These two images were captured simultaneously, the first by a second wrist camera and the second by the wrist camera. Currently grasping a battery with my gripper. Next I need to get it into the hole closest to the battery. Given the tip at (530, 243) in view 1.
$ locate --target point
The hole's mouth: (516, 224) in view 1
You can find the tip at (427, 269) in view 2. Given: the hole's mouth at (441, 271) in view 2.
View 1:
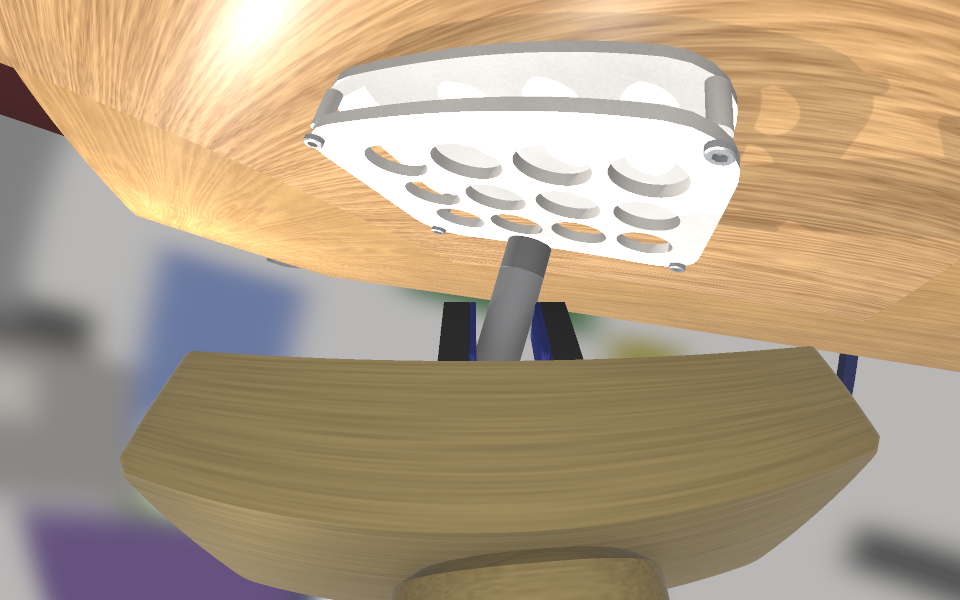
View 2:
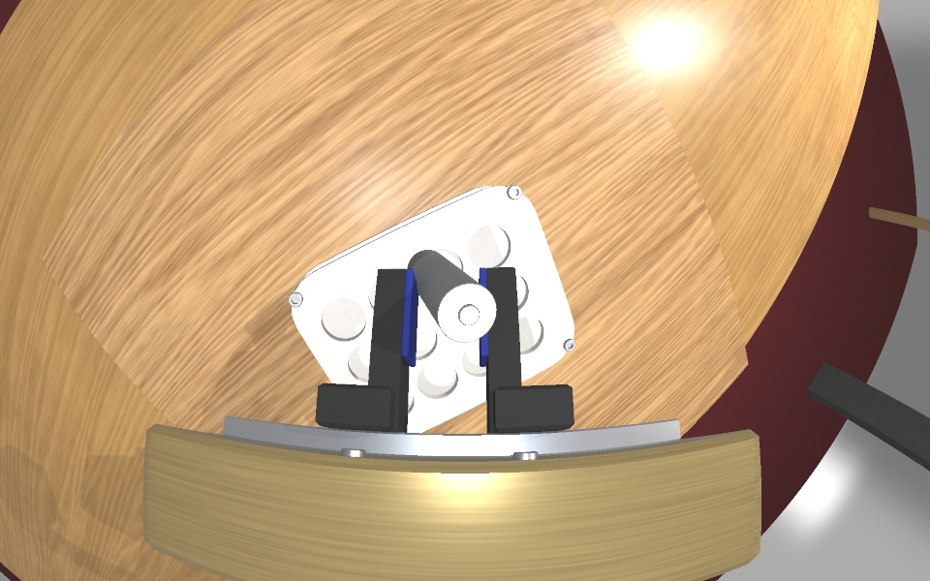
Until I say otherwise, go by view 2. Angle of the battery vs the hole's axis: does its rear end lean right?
Yes
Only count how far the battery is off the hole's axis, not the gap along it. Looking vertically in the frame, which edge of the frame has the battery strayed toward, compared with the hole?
The top edge
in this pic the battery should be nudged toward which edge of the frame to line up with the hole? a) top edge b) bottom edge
b
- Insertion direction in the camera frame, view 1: [0.24, -0.97, 0.09]
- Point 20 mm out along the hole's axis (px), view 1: (501, 284)
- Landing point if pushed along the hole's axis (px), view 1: (533, 230)
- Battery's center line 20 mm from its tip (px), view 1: (513, 302)
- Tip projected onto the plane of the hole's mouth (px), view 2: (425, 267)
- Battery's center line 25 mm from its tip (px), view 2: (443, 287)
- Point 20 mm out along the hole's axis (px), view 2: (452, 284)
